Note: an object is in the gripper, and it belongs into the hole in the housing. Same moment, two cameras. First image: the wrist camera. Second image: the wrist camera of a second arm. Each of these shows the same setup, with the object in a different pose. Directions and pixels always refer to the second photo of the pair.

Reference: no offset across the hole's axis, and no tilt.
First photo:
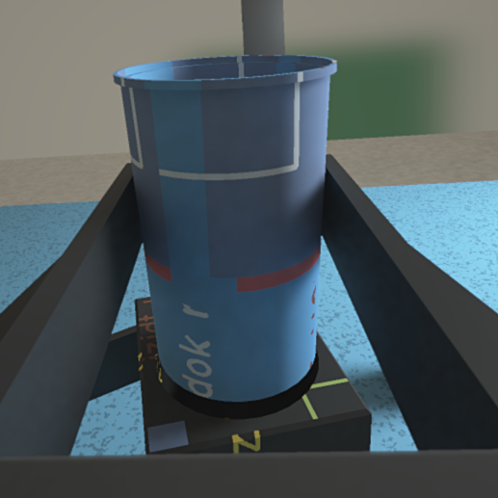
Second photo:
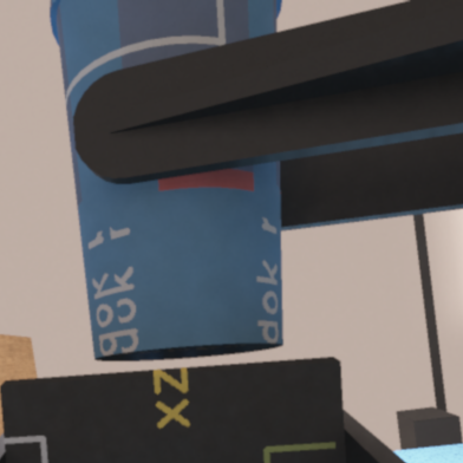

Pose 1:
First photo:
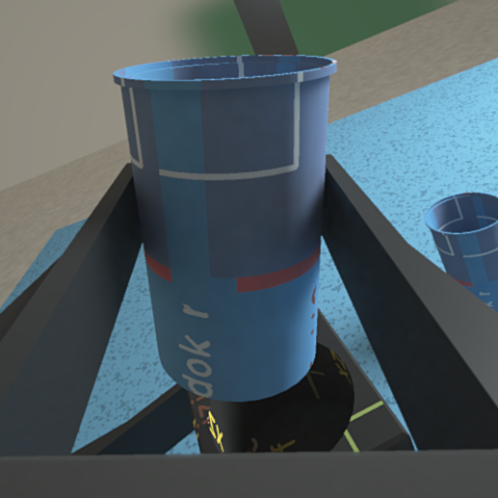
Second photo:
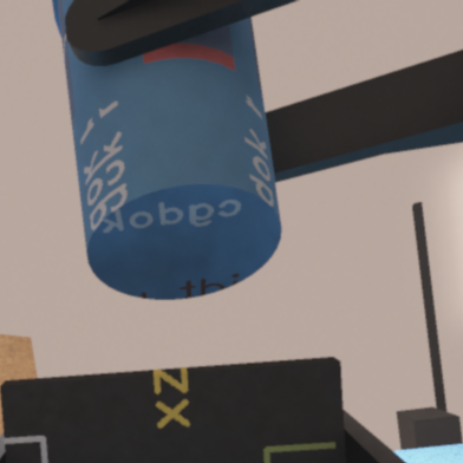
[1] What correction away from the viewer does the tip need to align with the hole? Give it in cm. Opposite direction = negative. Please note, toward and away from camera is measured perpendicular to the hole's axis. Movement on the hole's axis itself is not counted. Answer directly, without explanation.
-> +0.41

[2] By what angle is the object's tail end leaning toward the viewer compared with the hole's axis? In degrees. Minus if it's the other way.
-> -20

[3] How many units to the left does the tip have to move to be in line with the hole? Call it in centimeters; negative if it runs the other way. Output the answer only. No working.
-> +0.07

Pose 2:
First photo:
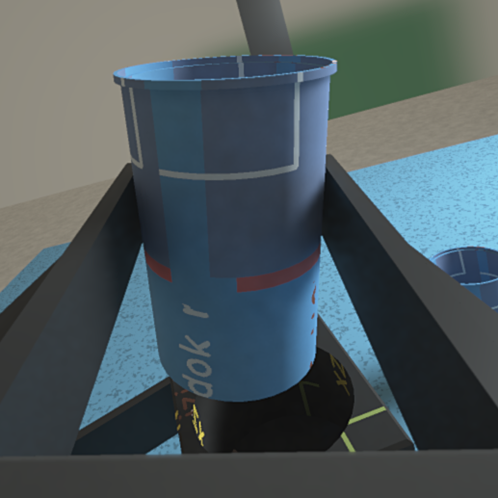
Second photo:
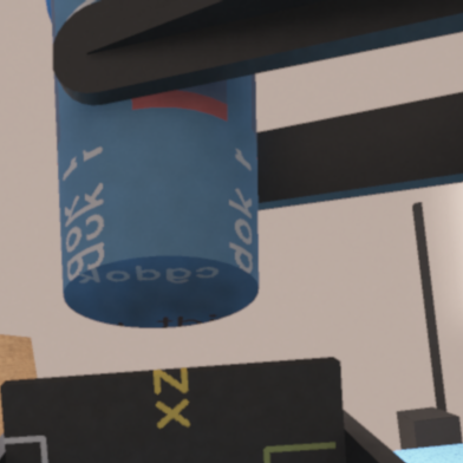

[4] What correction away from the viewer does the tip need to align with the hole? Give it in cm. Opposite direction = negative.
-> +0.52

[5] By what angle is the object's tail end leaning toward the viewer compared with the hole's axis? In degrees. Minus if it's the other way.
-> -12

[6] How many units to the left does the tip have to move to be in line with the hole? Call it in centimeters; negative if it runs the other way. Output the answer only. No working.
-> -0.58

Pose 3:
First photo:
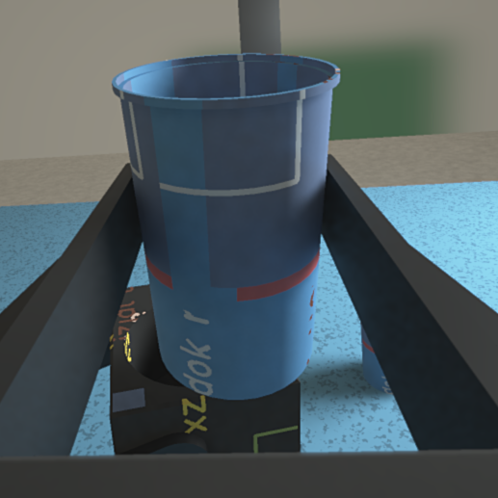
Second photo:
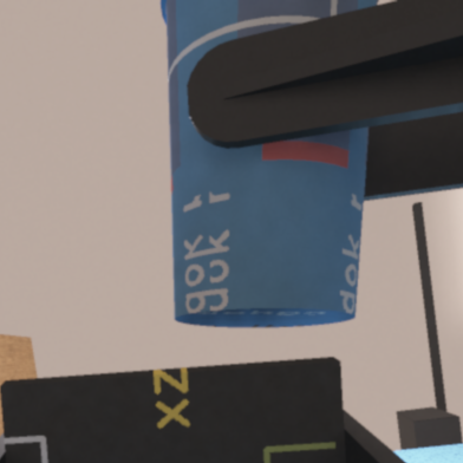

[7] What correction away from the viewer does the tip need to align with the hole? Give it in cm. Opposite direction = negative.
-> -1.27

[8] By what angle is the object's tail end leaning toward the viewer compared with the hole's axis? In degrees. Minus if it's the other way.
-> 0

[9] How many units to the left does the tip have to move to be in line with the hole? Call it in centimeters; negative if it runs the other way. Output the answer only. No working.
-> +2.00

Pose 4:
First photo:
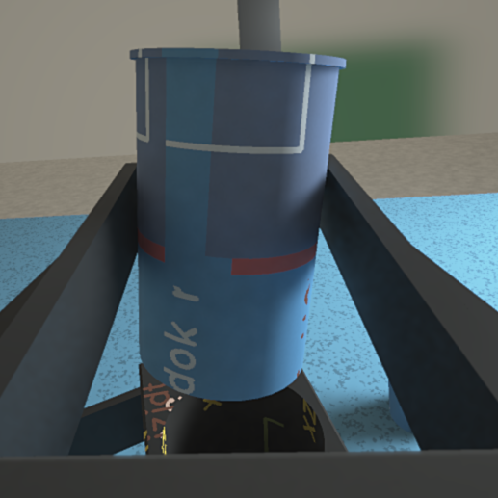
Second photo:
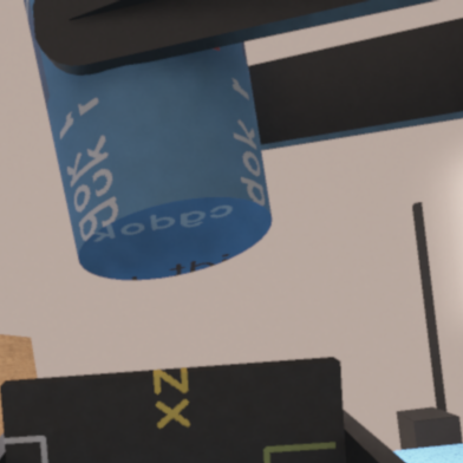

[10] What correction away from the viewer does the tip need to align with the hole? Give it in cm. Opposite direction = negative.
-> +0.50

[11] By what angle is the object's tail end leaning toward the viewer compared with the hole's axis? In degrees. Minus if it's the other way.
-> -7

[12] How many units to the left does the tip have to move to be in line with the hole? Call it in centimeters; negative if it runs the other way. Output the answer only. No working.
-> -0.15
